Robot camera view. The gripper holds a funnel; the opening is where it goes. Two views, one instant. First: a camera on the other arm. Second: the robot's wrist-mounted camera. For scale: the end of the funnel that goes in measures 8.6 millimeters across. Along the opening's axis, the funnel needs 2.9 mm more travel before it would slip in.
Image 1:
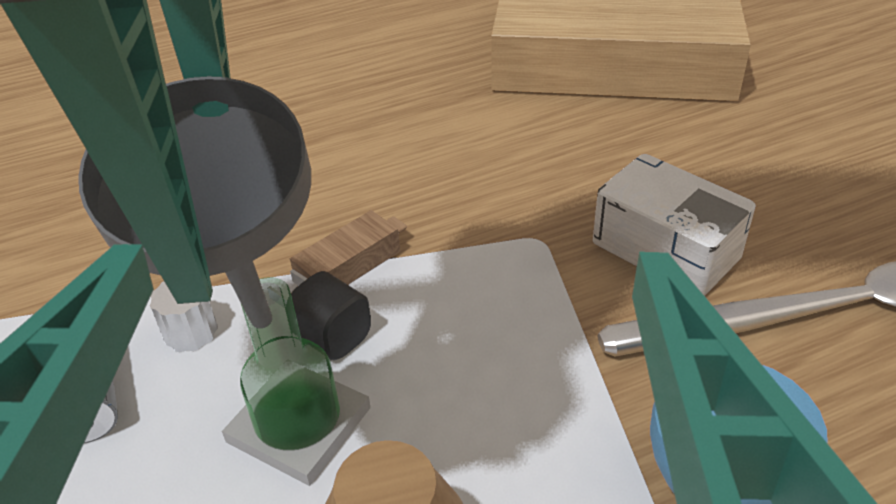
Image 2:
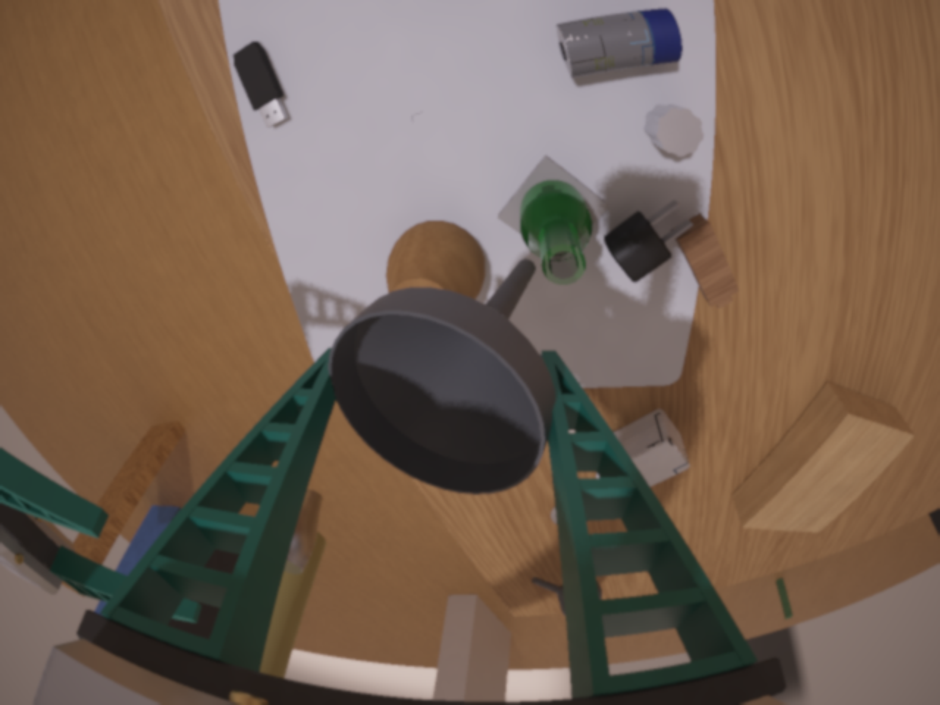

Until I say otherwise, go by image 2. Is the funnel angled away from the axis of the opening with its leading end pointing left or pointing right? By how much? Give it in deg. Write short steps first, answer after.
Leading end at (526, 267)
50 mm back along its center line: (476, 342)
If it were straight, that would be at (526, 349)
The difference has a component of 49.6 px left
At about 3.78 px/mm, that's 49.6 / 3.78 = 13.1 mm
Its back end leans asin(13.1 / 50) = 15° that way, so its leading end points right
Final answer: Right, 15°

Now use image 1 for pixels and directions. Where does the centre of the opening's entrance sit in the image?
(264, 294)

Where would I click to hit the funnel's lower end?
(261, 318)

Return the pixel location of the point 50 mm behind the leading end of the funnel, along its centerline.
(223, 230)

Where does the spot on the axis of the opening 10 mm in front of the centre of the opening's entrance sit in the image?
(259, 272)

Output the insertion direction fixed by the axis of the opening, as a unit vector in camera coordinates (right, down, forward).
[0.04, 0.73, 0.68]

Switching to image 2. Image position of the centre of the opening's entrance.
(563, 265)

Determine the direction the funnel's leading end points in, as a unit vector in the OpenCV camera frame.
[0.37, -0.55, 0.75]

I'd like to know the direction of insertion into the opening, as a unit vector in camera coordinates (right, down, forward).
[0.11, -0.59, 0.80]

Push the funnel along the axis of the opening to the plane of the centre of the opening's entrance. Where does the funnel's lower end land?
(526, 264)

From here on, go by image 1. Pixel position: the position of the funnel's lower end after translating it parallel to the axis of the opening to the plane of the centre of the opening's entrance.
(263, 325)

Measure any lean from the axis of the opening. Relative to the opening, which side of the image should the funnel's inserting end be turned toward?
Left

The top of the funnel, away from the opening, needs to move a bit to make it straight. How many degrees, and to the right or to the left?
4° to the right
